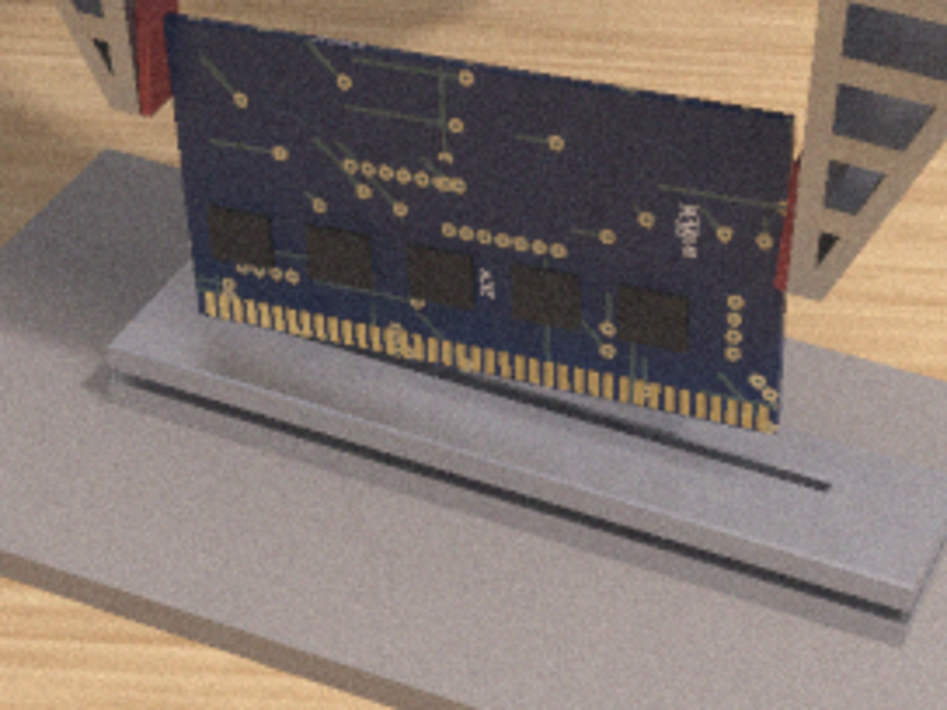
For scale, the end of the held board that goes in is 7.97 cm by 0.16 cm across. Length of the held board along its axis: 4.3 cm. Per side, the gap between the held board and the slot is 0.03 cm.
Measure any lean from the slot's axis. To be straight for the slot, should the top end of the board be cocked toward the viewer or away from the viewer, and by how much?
Toward the viewer, 2°
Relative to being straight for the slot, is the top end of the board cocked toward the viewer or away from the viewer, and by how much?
Away from the viewer, 2°
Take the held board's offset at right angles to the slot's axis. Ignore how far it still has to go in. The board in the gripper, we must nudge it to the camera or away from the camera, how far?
Away from the camera, 2.6 mm.
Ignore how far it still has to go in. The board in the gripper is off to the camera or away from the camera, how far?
To the camera, 2.6 mm.
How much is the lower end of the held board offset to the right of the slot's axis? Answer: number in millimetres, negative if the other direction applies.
-7.2
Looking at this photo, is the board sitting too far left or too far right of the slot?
It's sitting too far left.
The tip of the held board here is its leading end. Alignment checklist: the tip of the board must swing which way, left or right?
left
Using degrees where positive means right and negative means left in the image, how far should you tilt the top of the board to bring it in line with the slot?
5°
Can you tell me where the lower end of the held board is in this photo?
(477, 370)
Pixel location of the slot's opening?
(532, 398)
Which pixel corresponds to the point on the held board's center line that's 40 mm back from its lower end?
(465, 83)
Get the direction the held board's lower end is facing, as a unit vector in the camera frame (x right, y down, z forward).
[0.05, 0.76, 0.65]
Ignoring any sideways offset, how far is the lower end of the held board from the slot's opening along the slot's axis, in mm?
5.9 mm
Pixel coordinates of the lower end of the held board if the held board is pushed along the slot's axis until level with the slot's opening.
(475, 407)
